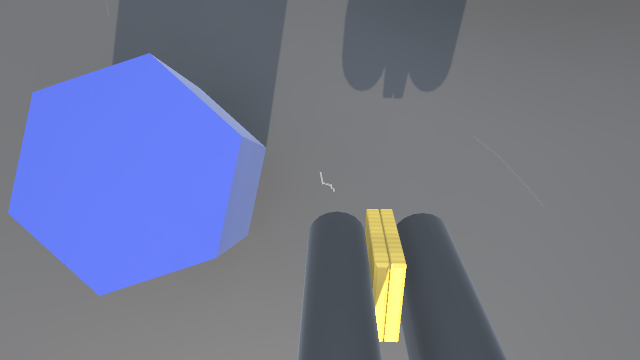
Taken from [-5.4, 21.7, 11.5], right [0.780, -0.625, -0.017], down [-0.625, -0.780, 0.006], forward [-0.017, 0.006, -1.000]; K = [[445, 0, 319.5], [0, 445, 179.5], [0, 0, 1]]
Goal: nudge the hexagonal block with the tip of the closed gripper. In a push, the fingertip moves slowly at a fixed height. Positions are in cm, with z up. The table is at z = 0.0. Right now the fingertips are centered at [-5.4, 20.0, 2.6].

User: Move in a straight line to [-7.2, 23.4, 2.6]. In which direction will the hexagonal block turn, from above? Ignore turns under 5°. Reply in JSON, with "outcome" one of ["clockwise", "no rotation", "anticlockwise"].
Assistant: {"outcome": "anticlockwise"}
